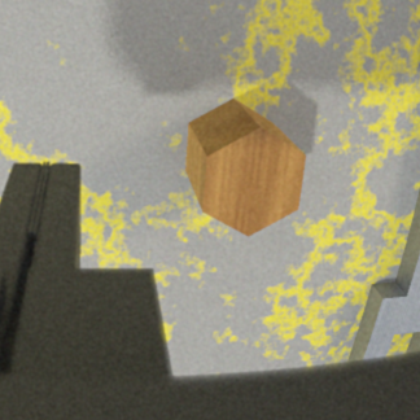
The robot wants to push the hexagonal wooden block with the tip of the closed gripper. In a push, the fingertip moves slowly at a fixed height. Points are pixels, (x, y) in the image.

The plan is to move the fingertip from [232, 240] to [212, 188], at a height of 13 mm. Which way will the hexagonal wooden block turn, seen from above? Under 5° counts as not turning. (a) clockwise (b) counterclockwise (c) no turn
a
